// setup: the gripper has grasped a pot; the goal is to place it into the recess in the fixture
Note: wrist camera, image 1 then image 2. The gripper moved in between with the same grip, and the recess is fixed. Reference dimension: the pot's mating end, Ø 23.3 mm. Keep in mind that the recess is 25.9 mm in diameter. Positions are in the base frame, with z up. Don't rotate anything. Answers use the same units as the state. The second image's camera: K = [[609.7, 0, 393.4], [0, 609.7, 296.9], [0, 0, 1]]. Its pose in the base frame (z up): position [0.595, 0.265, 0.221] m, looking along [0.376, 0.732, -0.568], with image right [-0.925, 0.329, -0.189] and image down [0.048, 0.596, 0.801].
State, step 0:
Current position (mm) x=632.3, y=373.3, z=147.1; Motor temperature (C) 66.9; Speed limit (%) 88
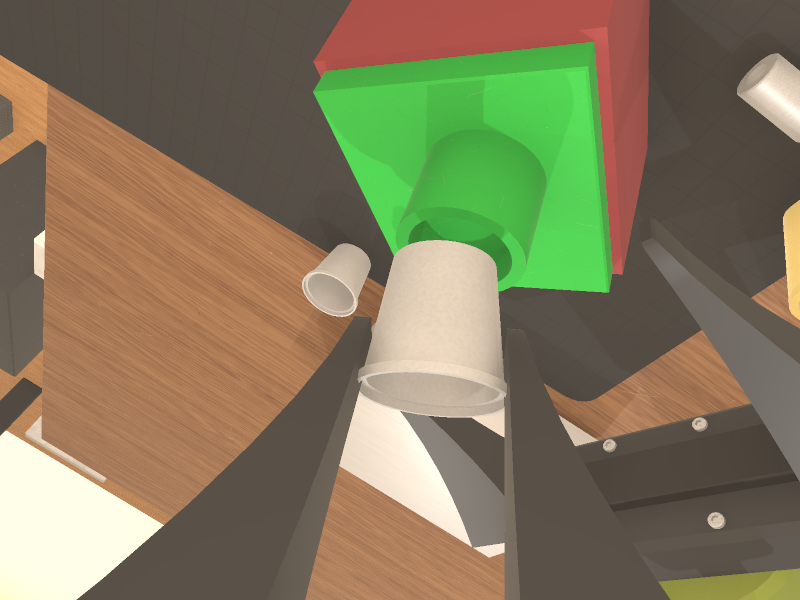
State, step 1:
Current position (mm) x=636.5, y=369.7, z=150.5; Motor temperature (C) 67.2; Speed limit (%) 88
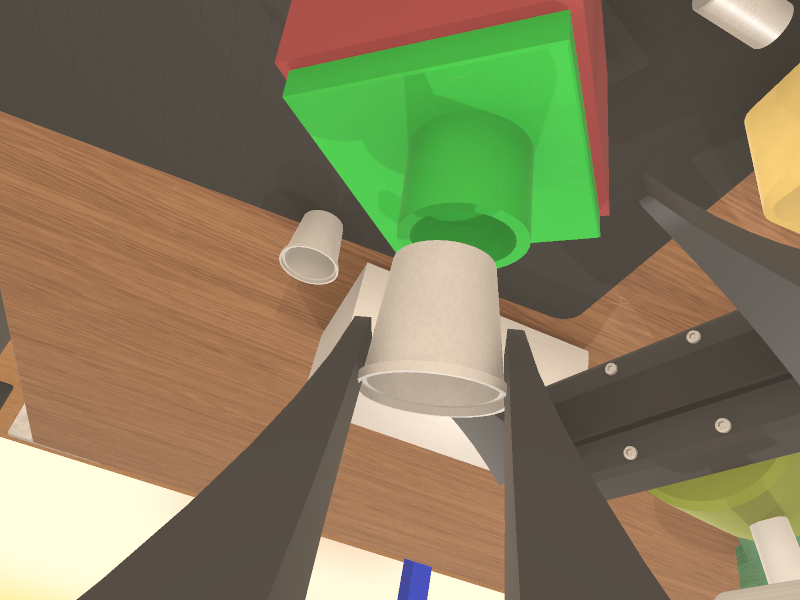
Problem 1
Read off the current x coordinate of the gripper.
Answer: 636.5
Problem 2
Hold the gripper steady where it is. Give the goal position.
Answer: x=636.5, y=369.7, z=150.5
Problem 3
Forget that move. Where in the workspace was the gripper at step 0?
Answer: x=632.3, y=373.3, z=147.1
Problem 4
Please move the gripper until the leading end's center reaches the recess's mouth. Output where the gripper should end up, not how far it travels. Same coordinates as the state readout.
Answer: x=635.3, y=375.4, z=137.7
